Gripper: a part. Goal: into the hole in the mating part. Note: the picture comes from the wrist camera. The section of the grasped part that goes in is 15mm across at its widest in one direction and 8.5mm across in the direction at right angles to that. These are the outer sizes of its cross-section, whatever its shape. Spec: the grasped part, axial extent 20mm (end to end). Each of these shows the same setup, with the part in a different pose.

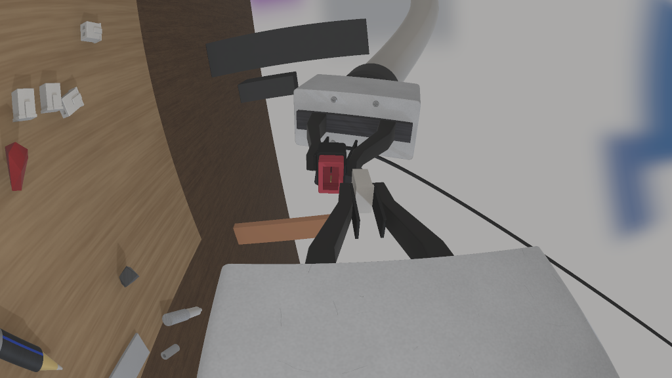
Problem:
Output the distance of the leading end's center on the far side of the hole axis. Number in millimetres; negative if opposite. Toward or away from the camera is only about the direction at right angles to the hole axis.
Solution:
0.9

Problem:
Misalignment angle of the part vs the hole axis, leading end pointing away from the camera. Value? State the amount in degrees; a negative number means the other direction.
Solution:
0.1

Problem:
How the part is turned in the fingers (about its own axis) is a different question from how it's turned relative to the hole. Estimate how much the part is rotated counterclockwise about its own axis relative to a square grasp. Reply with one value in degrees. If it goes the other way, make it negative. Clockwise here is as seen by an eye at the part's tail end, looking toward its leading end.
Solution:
0.0

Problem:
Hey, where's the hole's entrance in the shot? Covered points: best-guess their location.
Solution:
[330, 178]

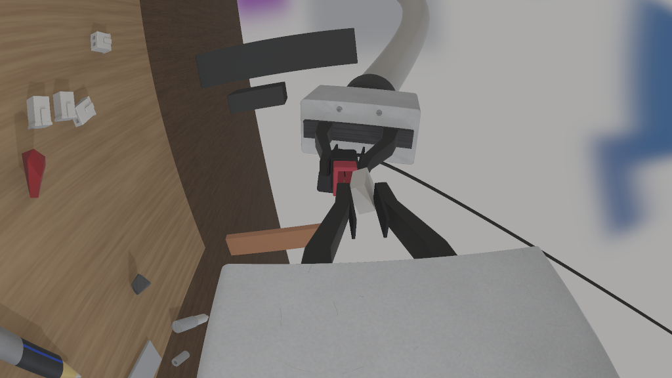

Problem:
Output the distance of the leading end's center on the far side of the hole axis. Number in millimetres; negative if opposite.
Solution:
-6.9

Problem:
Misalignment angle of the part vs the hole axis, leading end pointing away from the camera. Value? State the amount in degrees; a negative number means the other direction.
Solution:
-0.8

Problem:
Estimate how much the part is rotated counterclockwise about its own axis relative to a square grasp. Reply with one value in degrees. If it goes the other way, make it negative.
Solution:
24.8

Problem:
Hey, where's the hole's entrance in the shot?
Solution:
[344, 182]
